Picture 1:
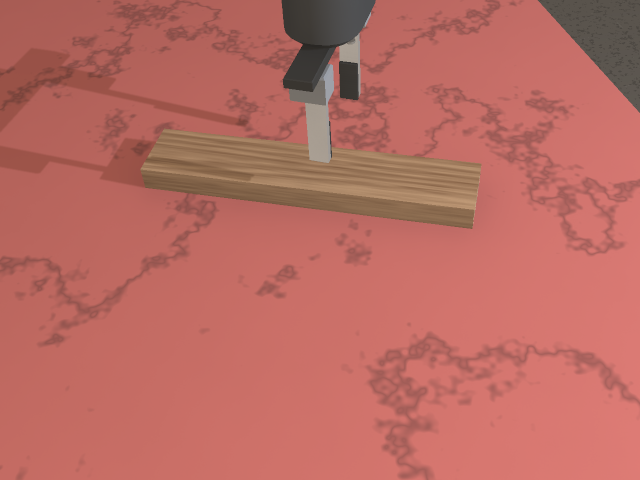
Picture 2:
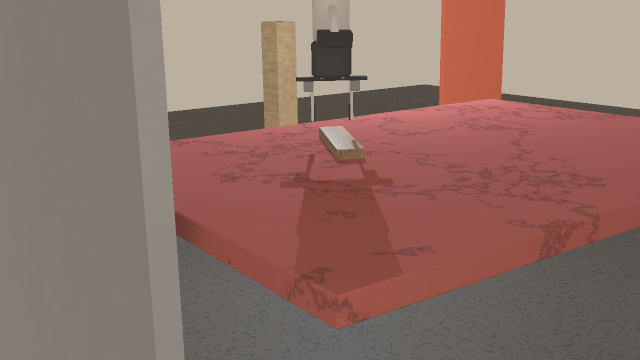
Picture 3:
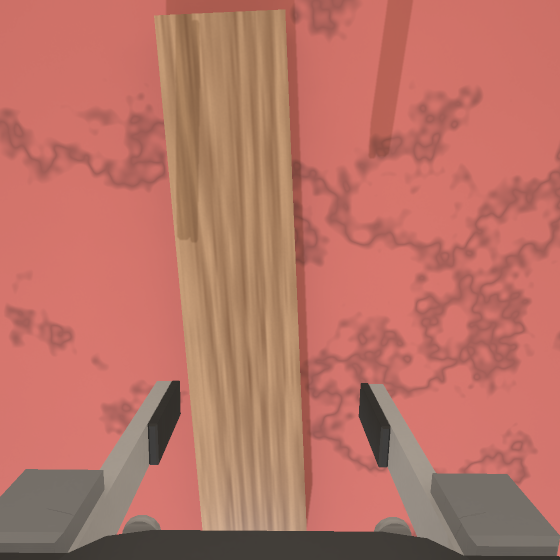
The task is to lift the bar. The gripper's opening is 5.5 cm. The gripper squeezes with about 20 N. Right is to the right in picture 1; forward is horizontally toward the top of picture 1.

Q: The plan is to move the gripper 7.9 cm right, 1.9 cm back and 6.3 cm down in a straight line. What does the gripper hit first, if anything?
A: The bar
